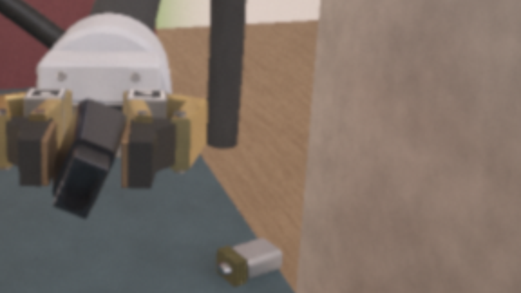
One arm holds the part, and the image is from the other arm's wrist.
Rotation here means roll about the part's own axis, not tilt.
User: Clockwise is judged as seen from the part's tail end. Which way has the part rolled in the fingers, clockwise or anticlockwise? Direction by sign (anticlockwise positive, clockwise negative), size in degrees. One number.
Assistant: 23
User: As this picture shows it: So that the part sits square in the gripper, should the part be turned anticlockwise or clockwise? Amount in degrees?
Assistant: Anticlockwise, 23°
